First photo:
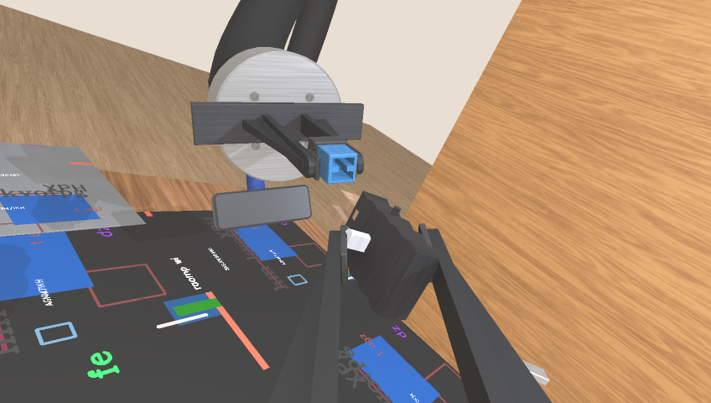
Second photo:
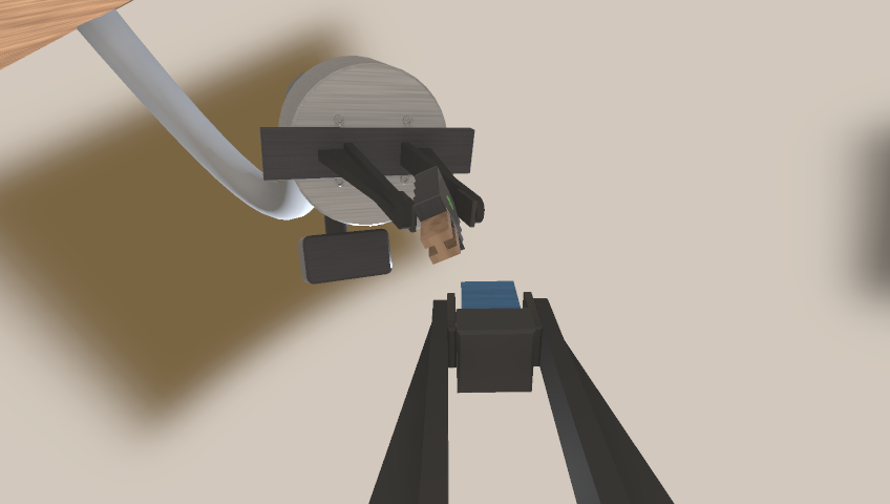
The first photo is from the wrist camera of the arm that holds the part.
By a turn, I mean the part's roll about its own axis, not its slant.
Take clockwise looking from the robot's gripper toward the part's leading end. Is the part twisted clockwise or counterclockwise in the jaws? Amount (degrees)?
29° clockwise

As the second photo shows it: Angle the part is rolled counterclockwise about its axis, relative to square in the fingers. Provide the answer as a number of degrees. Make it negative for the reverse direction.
29
